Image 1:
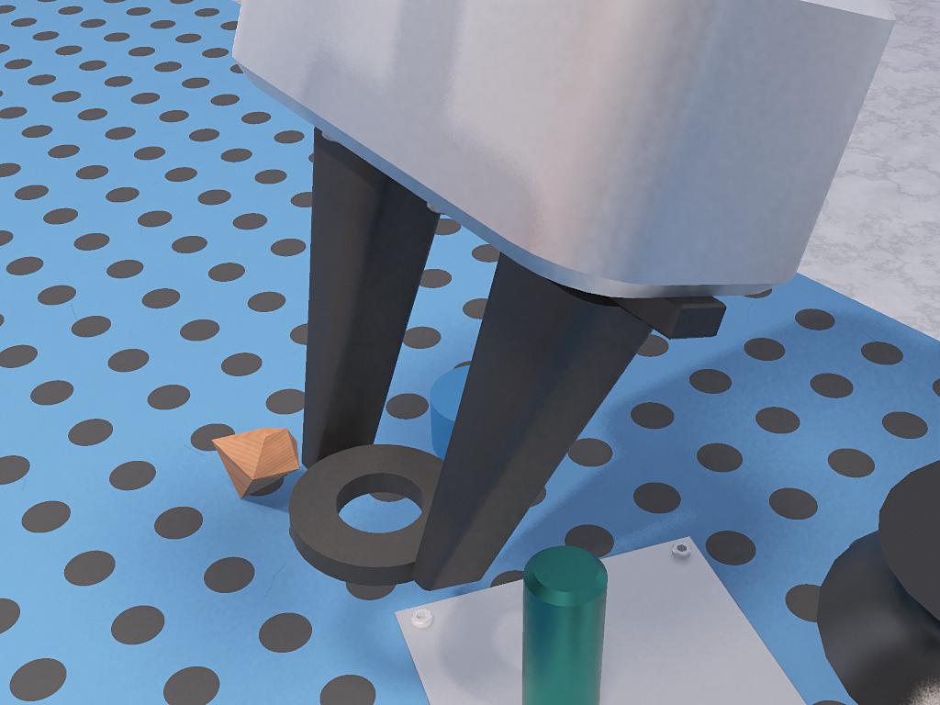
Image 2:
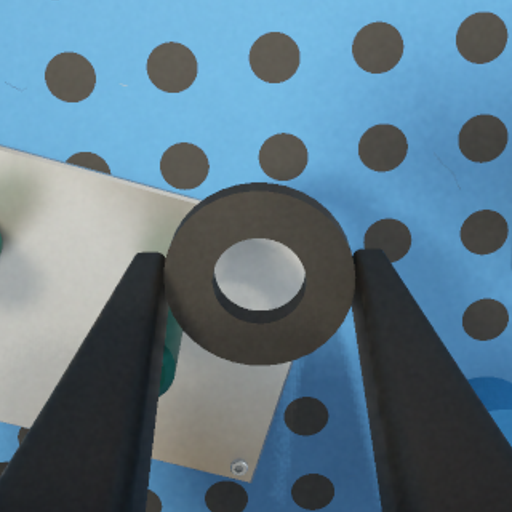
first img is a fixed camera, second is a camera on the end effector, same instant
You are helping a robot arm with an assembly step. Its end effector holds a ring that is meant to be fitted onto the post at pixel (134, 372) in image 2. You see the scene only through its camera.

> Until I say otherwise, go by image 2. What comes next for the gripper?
Shift the ring 22.4 mm left and 31.6 mm to the far side. Then slide it straight on.
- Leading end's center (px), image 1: (380, 521)
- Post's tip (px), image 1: (565, 568)
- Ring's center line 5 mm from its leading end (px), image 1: (380, 503)
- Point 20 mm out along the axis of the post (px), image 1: (568, 495)
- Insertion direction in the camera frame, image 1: [0.01, 0.82, 0.58]
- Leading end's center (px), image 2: (259, 269)
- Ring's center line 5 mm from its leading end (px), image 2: (259, 280)
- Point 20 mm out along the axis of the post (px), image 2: (119, 426)
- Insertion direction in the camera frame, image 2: [0.00, -0.29, 0.96]
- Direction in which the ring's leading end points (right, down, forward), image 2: [0.03, -0.31, 0.95]
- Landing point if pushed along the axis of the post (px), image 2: (259, 255)
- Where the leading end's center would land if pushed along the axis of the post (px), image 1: (382, 547)
